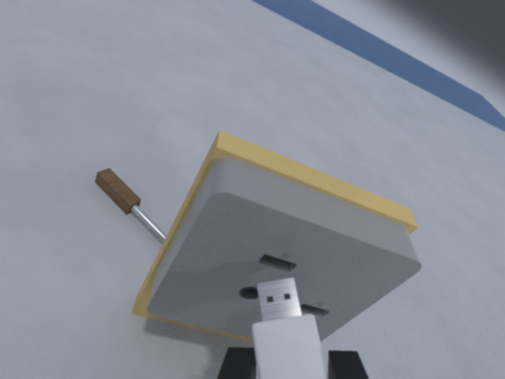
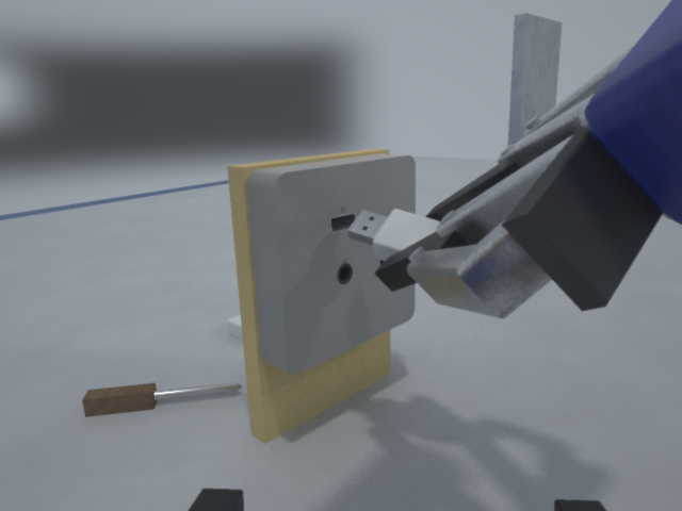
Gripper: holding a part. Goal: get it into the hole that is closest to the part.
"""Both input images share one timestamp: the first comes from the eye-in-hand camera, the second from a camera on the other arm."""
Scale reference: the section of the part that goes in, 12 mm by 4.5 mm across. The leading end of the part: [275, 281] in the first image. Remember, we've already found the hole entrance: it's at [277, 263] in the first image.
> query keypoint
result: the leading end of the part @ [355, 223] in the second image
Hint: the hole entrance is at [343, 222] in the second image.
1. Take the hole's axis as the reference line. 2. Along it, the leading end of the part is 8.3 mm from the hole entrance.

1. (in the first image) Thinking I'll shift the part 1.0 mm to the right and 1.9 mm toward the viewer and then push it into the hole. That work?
Not yet. That move goes the wrong way. Swing the part's rear end 8 degrees to the left and 19 degrees toward the viewer, pivoting on its tip. Turn it 30 degrees clockwise, as seen from its rear end. Shift the part 1.0 mm to the right and 1.9 mm away from the viewer. Then guide it straight in.
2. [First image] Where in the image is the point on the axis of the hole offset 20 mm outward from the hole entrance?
[280, 319]
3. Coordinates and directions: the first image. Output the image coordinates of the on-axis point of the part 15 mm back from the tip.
[284, 331]
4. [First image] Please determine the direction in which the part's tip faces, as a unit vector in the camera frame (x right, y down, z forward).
[-0.15, -0.86, 0.48]
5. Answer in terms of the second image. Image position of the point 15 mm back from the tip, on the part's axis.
[391, 234]
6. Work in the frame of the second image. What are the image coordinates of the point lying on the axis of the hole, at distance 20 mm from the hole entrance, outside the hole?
[382, 229]
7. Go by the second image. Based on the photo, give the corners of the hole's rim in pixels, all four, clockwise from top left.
[331, 218], [354, 213], [354, 226], [331, 232]
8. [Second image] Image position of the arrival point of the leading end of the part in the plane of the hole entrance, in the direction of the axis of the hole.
[339, 220]
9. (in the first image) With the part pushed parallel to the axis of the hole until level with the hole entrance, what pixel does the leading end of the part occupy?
[274, 259]
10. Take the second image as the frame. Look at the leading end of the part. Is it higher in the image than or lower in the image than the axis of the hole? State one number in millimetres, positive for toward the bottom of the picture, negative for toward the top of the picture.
-0.5
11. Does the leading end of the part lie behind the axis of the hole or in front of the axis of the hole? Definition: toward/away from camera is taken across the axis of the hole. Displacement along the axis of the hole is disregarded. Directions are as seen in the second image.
In front
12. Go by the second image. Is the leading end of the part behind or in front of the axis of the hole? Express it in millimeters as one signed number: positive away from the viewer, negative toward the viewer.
-2.1
